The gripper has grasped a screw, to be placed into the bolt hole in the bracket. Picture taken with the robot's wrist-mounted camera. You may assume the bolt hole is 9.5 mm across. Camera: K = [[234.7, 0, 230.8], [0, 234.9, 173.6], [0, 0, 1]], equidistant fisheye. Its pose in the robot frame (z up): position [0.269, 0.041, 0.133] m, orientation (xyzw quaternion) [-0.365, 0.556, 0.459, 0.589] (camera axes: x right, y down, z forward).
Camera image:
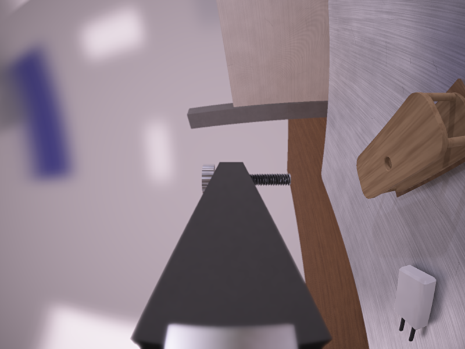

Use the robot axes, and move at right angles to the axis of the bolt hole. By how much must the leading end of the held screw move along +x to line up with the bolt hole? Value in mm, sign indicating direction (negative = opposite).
-0.2
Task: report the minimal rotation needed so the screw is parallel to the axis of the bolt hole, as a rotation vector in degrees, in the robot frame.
[-8, -6, -1]
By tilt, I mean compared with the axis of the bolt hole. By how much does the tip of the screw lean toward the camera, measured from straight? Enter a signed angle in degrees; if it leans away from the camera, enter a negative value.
-6°
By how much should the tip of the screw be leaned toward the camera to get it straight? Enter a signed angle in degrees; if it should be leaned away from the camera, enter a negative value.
6°
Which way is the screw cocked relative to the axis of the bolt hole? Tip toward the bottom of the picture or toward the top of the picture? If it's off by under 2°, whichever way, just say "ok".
down
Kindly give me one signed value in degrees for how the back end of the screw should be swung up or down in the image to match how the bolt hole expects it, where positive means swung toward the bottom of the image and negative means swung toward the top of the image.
+8°
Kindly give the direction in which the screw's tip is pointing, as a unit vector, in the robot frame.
[-0.04, 0.14, -0.99]
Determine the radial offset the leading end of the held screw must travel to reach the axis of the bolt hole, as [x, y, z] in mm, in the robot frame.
[-0.2, 0.1, 0.0]
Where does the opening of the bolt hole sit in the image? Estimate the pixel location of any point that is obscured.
(387, 163)
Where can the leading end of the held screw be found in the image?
(289, 179)
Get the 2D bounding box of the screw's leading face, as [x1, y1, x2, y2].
[288, 173, 291, 185]
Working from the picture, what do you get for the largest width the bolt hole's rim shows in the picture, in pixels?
13 px
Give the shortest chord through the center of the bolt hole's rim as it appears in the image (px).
7 px
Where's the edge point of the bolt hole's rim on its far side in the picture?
(384, 164)
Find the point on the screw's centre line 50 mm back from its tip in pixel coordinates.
(210, 179)
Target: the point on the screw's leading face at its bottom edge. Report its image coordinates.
(289, 185)
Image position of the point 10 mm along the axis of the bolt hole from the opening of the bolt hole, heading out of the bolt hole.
(376, 165)
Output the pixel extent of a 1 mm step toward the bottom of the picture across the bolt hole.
1.4
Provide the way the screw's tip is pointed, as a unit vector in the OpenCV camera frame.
[1.00, 0.00, 0.00]
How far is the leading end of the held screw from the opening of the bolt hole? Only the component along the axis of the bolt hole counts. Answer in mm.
73.7 mm
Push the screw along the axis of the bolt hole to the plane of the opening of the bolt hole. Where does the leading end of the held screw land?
(387, 163)
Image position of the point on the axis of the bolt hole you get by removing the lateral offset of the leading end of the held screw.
(289, 180)
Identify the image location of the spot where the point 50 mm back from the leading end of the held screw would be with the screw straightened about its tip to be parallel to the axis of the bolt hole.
(212, 191)
